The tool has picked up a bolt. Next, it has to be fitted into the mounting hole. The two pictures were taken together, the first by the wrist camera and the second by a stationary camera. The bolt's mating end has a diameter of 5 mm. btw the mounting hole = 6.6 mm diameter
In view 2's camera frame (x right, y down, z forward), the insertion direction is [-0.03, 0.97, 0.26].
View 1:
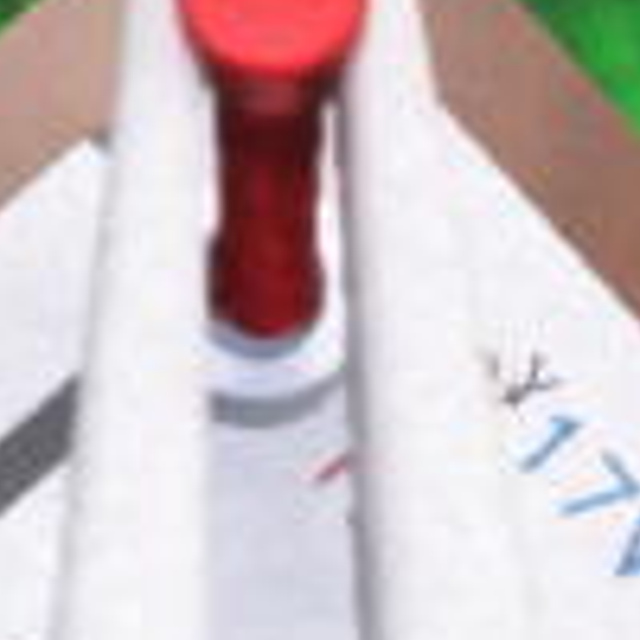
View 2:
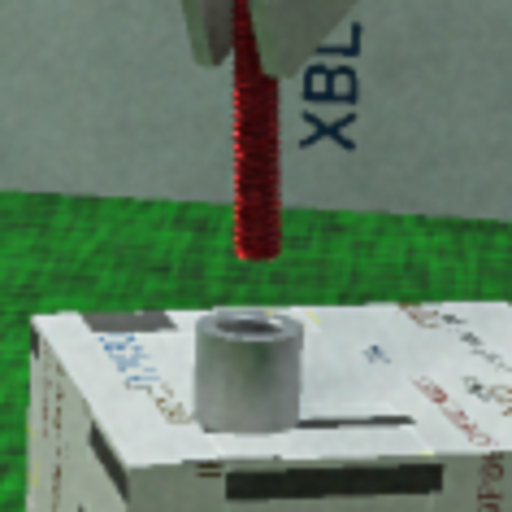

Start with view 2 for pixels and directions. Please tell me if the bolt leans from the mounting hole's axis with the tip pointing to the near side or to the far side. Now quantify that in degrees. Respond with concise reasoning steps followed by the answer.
If it were straight, the bolt would be seen about 75° from end-on
It's seen about 68° from end-on
Its top leans 75 - 68 = 7° to the near side, so its tip points to the far side
Final answer: 7 degrees to the far side
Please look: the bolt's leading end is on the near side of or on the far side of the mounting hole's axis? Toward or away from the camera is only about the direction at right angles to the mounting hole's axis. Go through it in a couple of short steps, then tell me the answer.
Tip at (258, 253), mounting hole at (249, 325)
Gap along the axis ≈ 7.2 mm
Pushed straight in, it lands at (255, 320)
Its miss has a component of 4.6 px to the far side
Scale that way ≈ 2.72 px/mm
Offset = 4.6 / 2.72 = 1.7 mm
Final answer: Far side
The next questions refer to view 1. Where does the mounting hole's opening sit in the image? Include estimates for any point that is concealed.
(257, 285)
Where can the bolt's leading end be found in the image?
(265, 294)
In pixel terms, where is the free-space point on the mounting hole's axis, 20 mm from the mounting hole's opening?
(263, 201)
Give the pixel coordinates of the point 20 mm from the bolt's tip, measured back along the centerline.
(268, 145)
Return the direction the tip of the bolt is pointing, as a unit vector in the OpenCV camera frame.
[0.04, 0.51, 0.86]
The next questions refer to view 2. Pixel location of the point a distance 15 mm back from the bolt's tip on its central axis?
(256, 114)
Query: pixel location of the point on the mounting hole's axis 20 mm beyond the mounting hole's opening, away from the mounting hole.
(258, 134)
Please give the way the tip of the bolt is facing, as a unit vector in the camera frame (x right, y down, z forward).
[0.03, 0.93, 0.37]
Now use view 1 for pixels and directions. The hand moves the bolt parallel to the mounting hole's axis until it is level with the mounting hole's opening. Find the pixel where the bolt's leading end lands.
(262, 321)
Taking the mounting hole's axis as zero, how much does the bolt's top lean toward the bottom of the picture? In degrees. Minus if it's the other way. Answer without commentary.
-8
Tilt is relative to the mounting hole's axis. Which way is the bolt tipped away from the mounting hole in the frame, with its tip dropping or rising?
dropping
